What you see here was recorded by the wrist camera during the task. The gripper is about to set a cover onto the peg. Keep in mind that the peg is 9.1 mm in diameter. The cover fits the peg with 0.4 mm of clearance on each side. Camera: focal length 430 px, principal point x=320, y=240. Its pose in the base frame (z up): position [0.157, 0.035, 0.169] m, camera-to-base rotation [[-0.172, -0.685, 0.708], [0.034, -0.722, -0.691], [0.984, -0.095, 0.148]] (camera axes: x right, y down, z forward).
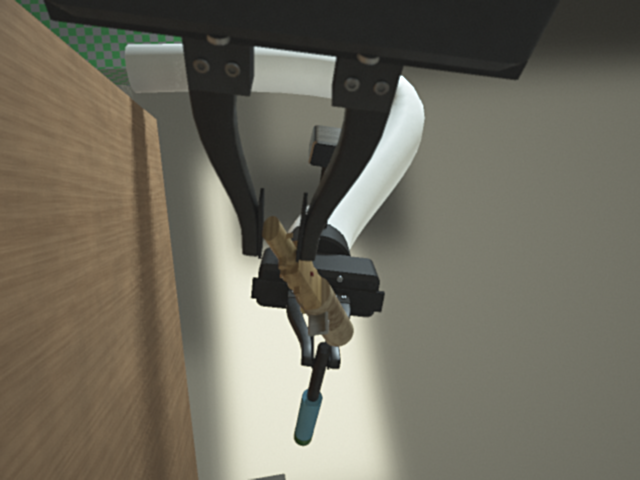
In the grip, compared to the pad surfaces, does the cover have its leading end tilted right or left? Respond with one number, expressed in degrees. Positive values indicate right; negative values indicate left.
23.9
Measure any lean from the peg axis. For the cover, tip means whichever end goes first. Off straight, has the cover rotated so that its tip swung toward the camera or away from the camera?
Away from the camera
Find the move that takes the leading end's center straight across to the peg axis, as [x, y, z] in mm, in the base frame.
[0.5, 0.6, -6.4]
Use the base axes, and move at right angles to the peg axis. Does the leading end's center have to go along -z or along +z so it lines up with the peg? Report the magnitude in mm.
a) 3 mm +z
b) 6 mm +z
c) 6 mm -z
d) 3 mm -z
c
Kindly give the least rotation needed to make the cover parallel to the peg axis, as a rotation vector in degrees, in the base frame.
[26, 1, -7]
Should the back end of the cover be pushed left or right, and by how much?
Right, 20.8°
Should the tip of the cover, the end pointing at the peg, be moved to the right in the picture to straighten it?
No
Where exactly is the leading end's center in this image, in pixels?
x=338, y=331
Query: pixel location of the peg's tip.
x=324, y=346
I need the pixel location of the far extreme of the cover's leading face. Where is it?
x=340, y=317
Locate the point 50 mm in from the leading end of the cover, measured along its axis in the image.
x=313, y=293
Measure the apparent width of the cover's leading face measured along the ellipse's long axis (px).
32 px
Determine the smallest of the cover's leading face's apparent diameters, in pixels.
28 px
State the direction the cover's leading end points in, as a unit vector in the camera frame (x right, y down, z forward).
[0.29, 0.56, 0.78]
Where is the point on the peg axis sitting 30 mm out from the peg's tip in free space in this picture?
x=331, y=316
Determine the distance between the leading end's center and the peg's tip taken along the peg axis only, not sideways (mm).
15 mm
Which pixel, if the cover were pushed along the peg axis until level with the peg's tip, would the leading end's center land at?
x=334, y=345
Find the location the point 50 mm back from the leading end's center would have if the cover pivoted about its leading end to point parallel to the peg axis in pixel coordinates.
x=353, y=275
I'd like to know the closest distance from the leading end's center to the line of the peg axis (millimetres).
6 mm
